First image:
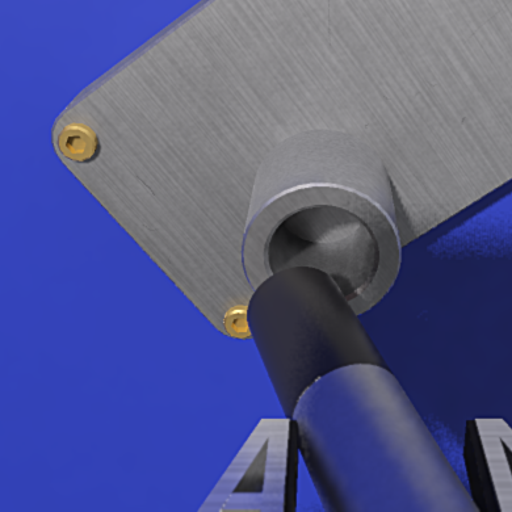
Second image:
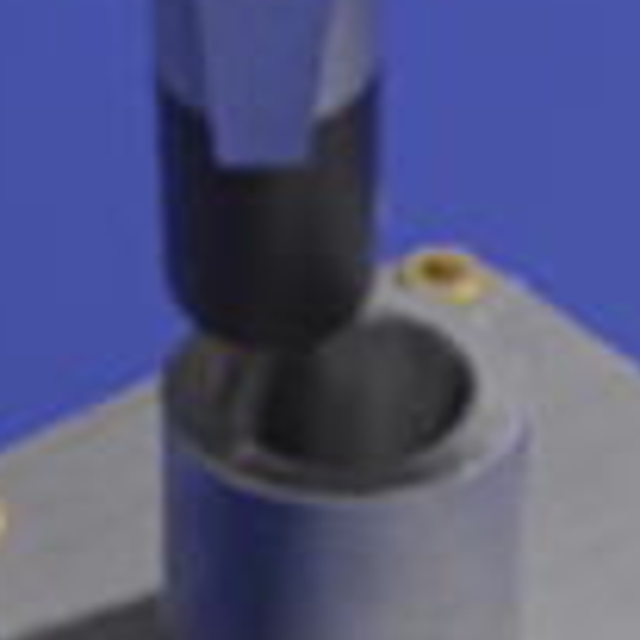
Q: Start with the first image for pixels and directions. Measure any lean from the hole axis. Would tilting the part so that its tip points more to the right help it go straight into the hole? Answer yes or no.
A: yes

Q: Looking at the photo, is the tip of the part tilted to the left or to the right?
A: To the left.

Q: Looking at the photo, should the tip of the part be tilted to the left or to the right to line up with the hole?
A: To the right.

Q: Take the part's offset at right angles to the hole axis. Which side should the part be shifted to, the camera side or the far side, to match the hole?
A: The camera side, 4.8 mm.

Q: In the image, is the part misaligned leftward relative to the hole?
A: Yes
